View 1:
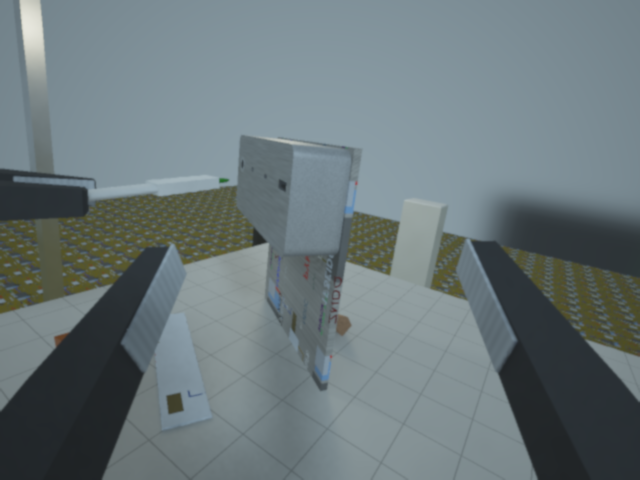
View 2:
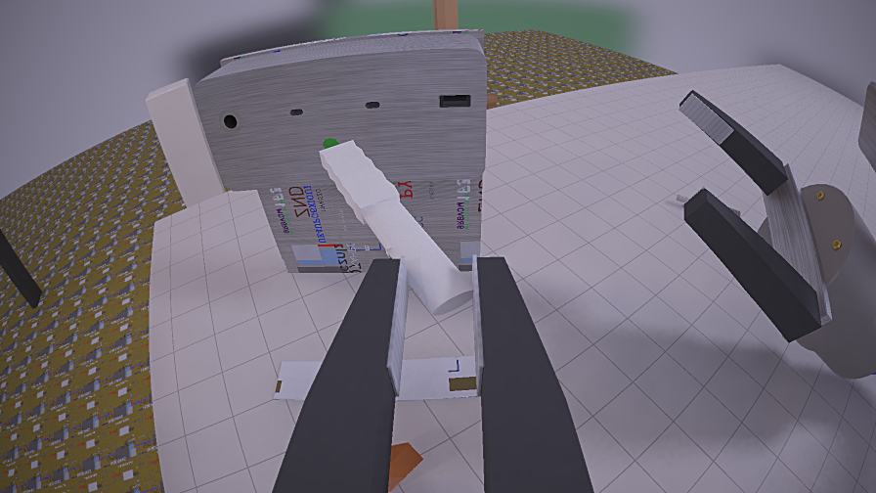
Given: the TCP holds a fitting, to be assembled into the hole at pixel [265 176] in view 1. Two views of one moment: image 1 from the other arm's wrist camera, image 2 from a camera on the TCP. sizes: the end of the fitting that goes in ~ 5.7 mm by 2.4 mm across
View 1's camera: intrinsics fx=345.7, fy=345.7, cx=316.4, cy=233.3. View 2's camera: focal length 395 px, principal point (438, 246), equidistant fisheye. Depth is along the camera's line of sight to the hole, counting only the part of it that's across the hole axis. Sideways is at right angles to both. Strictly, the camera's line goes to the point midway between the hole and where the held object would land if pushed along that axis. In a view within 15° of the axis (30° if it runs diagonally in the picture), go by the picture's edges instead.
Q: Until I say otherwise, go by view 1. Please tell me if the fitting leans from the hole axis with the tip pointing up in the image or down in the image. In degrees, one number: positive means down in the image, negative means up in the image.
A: -7
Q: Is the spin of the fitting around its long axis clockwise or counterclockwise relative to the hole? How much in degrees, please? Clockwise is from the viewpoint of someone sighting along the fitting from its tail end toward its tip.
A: 0 degrees
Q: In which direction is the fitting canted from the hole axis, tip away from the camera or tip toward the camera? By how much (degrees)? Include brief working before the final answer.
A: If it were straight, the fitting would be seen about 80° from end-on
It's seen about 49° from end-on
Its tail end leans 80 - 49 = 31° toward the camera, so its tip points away from the camera
Answer: 31 degrees away
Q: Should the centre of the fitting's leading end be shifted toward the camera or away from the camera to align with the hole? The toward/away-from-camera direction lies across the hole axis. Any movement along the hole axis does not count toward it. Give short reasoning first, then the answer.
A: View 1: tip at (227, 179), hole at (265, 176)
View 2: tip at (327, 139), hole at (372, 105)
Let g be the gap along the axis, d the offset away from view 1's camera, and s the offset downward in view 1
s ≈ 3.5 mm
In view 1 it looks 23.5 mm out along the axis: 0.96 g + 0.27 d = 23.5
In view 2 it looks -10.1 mm across the axis (right is positive): -0.78 d + 0.62 s = -10.1
Solving: g = 20.1 mm, d = 15.7 mm
Answer: Toward
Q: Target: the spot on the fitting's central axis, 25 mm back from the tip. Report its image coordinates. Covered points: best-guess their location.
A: (194, 183)
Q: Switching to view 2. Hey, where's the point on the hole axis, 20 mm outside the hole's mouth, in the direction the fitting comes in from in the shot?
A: (363, 123)
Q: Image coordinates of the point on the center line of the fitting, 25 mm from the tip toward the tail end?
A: (349, 168)
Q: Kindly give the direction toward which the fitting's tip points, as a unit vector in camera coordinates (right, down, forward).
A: [-0.51, -0.59, 0.63]
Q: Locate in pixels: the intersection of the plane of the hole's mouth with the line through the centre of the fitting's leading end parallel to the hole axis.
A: (339, 119)
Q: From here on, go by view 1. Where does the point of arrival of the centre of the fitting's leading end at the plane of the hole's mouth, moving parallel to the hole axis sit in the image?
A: (258, 181)
